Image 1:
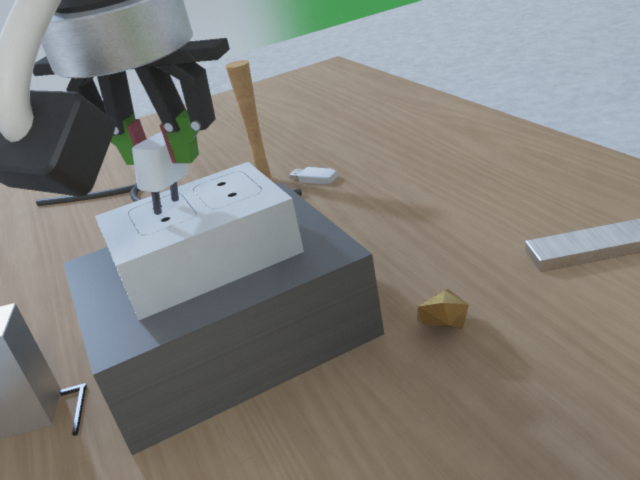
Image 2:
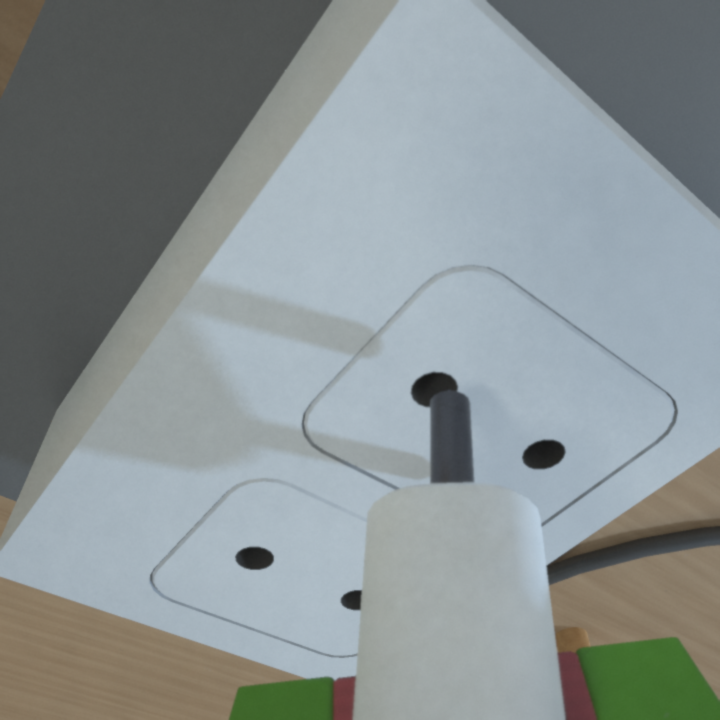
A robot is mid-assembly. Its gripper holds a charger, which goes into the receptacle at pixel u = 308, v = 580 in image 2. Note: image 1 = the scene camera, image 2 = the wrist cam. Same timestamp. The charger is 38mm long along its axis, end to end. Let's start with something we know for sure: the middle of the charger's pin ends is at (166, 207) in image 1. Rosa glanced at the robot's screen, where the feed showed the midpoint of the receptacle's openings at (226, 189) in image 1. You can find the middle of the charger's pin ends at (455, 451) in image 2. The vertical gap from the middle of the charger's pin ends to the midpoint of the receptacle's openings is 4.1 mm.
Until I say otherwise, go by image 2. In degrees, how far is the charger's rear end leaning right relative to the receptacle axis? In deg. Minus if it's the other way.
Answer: -7

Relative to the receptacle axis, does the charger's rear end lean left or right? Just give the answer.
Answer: Left

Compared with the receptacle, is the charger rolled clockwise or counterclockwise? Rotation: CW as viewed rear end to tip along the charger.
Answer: Clockwise

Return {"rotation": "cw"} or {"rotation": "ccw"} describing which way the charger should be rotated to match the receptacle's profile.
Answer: {"rotation": "ccw"}

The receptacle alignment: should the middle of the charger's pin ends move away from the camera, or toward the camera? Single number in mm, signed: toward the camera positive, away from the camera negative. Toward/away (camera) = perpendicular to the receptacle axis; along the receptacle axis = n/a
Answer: -29

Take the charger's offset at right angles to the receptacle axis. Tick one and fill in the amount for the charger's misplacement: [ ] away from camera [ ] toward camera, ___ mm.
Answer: Toward camera, 29 mm

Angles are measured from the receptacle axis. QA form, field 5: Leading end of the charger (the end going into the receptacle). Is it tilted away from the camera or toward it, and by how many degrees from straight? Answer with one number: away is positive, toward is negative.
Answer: -8°

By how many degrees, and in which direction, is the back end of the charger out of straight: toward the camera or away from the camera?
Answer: 8°, away from the camera
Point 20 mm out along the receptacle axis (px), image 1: (217, 157)
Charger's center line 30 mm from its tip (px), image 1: (160, 154)
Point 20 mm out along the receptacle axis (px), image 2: (306, 715)
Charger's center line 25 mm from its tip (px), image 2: (461, 665)
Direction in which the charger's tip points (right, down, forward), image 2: [0.07, -0.72, 0.69]
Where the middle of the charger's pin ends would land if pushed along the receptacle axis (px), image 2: (450, 428)
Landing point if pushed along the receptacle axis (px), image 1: (169, 213)

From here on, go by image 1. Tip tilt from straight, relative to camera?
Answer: 2° toward the camera.

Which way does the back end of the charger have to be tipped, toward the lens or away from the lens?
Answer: Toward the lens
